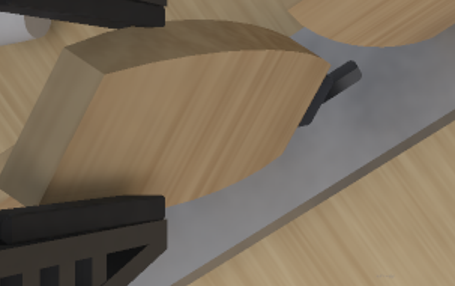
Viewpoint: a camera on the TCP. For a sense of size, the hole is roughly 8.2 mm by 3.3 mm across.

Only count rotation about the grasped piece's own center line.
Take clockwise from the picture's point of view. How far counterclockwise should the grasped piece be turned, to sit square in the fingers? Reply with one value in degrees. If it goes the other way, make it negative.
+32
